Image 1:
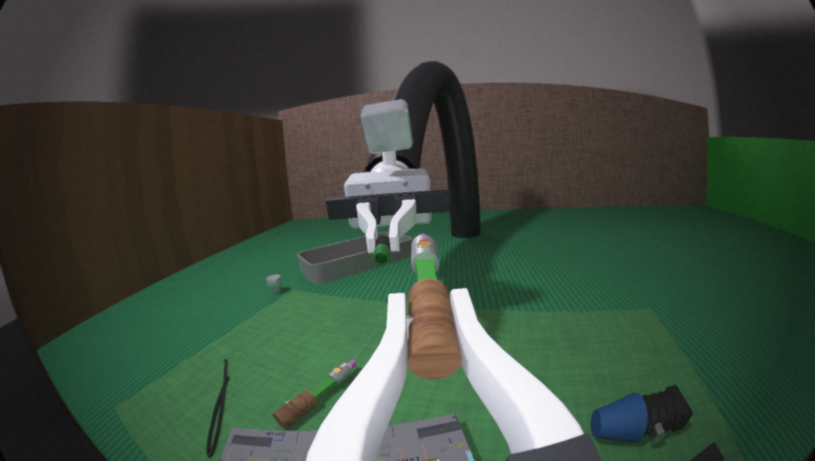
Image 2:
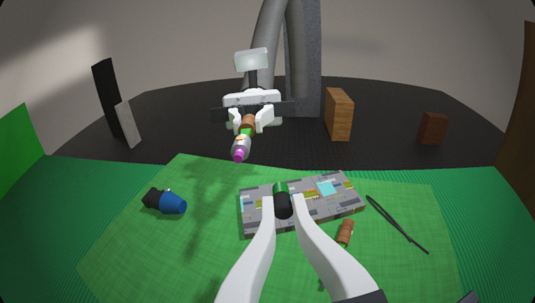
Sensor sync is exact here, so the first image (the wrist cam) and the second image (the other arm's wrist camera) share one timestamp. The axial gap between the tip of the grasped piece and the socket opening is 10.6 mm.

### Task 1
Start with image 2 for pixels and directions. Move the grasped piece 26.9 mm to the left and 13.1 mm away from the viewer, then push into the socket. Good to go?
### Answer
Not yet. That move goes the wrong way. Tilt the grasped piece's rear end 2 deg away from the viewer, pivoting on its tip. Shift the grasped piece 26.9 mm to the right and 13.1 mm away from the viewer. Then slide it straight in.
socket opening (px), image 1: (381, 259)
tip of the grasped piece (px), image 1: (422, 238)
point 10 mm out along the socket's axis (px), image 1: (380, 267)
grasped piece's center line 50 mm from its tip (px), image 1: (428, 290)
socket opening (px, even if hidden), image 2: (280, 188)
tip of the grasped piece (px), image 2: (237, 159)
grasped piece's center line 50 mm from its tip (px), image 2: (245, 132)
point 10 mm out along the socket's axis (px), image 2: (279, 179)
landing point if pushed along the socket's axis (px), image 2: (235, 167)
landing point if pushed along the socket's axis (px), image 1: (421, 230)
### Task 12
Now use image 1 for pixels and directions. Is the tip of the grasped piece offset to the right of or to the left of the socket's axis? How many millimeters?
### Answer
right, 23.5 mm
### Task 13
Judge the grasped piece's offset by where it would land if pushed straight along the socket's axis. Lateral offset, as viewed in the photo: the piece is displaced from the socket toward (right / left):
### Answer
Right
